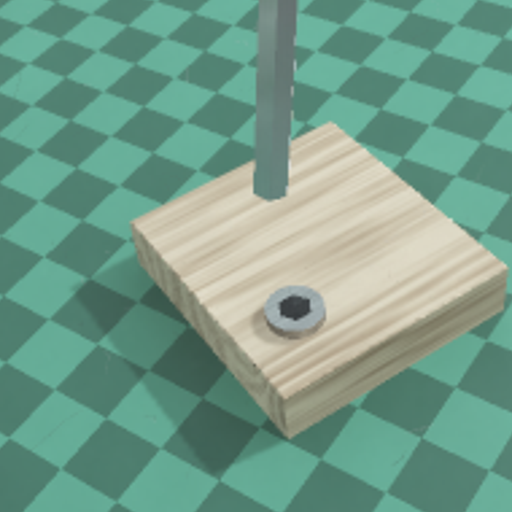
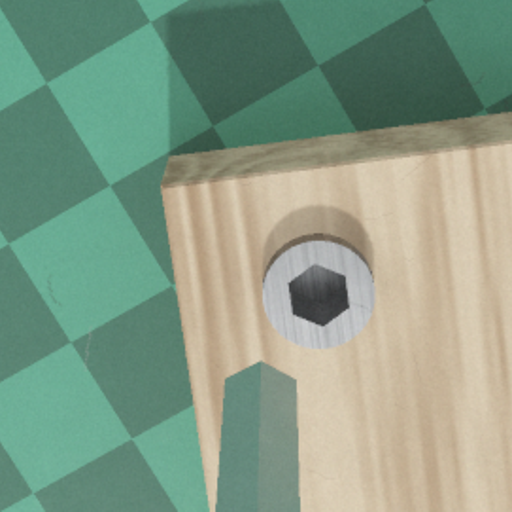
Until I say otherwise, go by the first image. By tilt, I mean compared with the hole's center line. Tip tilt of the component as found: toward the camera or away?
As found, the tip is tilted 2° toward the camera.
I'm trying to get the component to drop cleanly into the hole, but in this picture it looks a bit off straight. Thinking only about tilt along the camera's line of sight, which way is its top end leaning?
Away from the camera
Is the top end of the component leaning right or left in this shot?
Right.
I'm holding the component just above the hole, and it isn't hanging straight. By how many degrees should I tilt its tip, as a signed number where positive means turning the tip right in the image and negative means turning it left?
6°
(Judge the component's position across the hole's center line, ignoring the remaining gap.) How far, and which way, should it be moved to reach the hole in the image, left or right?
2.5 mm right
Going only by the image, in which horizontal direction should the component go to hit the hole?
Rightward
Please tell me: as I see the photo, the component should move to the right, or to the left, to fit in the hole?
To the right
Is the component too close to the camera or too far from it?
Too close
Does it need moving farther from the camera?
Yes.
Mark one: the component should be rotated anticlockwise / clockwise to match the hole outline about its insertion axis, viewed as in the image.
anticlockwise
